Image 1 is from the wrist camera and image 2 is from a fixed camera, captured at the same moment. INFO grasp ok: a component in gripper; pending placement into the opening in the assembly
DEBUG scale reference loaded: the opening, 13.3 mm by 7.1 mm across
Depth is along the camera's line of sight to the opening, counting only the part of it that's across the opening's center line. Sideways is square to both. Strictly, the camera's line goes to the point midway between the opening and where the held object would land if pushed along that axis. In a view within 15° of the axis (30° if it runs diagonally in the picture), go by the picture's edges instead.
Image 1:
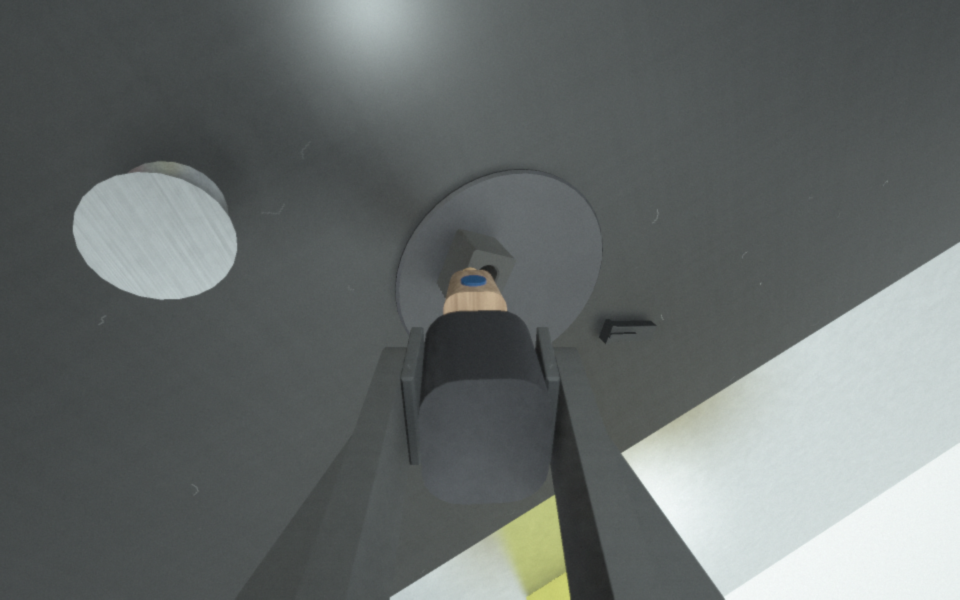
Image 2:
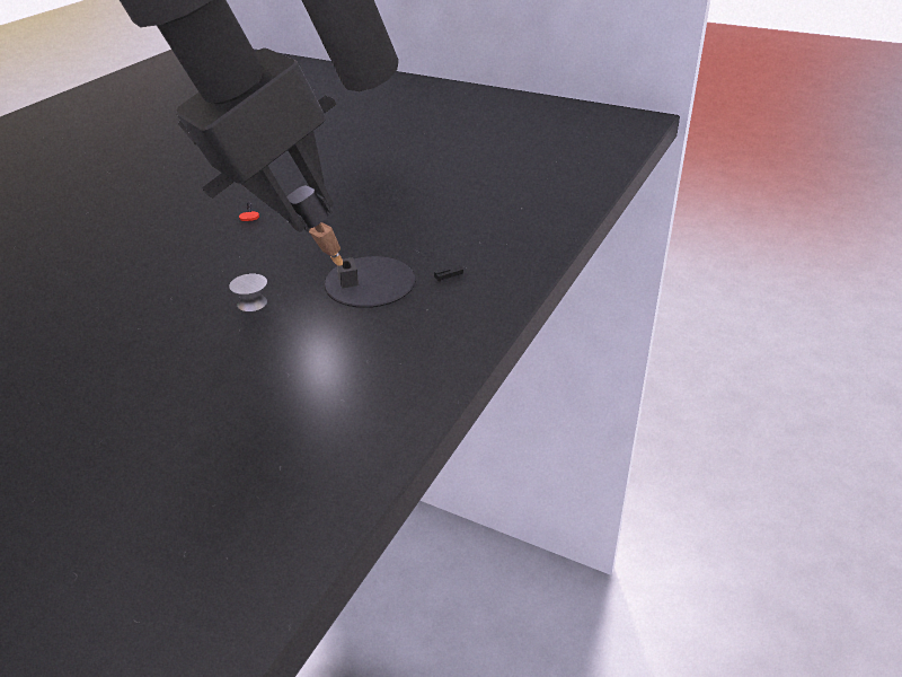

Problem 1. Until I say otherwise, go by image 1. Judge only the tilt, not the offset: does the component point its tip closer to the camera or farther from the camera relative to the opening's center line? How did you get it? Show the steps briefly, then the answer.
Tip at (469, 283)
50 mm back along its center line: (478, 371)
If it were straight, that would be at (546, 393)
The difference has a component of 46.5 px closer to the camera
At about 3.21 px/mm, that's 46.5 / 3.21 = 14.5 mm
Its rear end leans asin(14.5 / 50) = 17° that way, so its tip points farther from the camera
=> farther
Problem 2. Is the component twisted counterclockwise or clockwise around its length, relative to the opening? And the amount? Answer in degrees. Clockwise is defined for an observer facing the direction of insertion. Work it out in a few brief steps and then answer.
Across its tip, its midline runs from (462, 283) to (477, 283)
Matched to the opening, that would run from (462, 281) to (477, 286)
So it's rolled about 21° counterclockwise
=> 21° counterclockwise
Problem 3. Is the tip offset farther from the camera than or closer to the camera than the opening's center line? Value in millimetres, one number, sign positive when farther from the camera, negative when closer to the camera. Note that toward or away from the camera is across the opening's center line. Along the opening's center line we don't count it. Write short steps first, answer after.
Image 1: tip at (469, 283), opening at (483, 284)
Image 2: tip at (339, 263), opening at (346, 264)
Let g be the gap along the axis, d the offset away from image 1's camera, and s the offset to the right in image 1
s ≈ -3.3 mm
In image 1 it looks -2.7 mm out along the axis: 0.6 g + 0.8 d + 0.01 s = -2.7
In image 2 it looks 1.9 mm out along the axis: 0.85 g - 0.26 d + 0.45 s = 1.9
Solving: g = 2.4 mm, d = -5.1 mm
=> -5.1
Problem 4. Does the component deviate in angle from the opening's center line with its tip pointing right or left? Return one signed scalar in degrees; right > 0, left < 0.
10
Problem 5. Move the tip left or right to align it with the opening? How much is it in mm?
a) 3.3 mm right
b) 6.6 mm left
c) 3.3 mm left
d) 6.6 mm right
a
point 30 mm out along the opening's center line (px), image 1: (524, 339)
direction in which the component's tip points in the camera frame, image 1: [-0.06, -0.39, 0.92]
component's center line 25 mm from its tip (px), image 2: (326, 240)
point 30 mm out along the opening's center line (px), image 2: (342, 234)
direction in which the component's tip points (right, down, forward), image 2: [0.35, 0.71, 0.61]
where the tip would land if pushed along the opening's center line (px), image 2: (339, 265)
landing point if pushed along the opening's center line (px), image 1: (467, 280)
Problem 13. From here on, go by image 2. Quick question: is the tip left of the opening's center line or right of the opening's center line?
left
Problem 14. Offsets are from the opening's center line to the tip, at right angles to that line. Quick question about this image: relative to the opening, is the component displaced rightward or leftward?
It's displaced leftward.
